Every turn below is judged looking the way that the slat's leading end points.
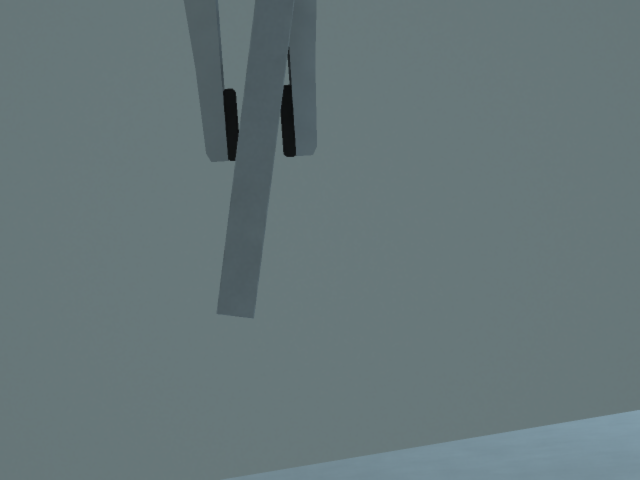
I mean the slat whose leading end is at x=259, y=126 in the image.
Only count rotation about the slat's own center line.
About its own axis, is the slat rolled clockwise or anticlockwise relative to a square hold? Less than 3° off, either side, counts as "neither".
anticlockwise
